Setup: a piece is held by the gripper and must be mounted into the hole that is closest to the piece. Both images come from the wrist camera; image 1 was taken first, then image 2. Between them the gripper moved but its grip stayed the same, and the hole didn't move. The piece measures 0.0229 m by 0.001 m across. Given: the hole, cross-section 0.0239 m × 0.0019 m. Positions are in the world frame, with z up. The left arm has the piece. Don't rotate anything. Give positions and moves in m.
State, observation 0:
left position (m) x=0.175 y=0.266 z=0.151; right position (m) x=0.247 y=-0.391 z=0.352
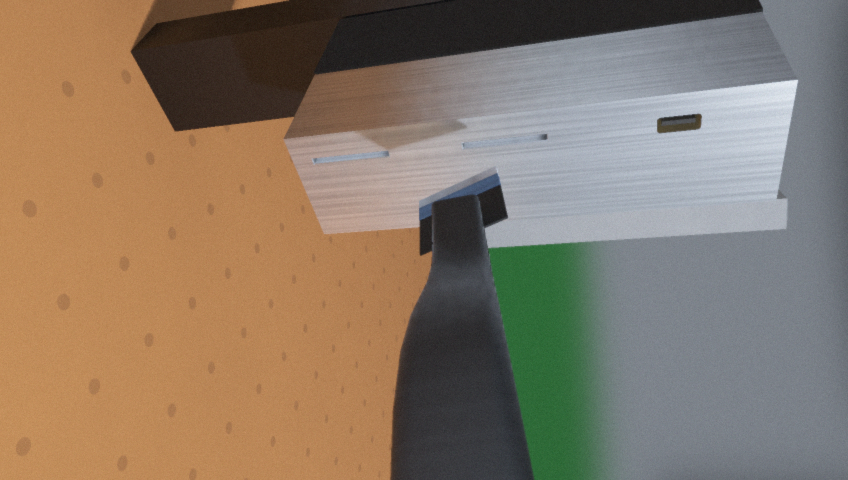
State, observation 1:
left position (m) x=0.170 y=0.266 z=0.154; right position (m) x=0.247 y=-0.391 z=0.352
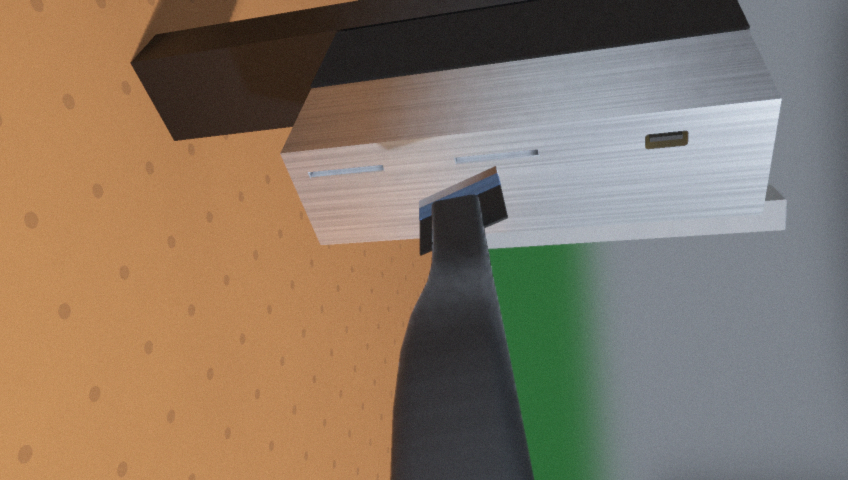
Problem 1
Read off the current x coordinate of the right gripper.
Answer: 0.247 m
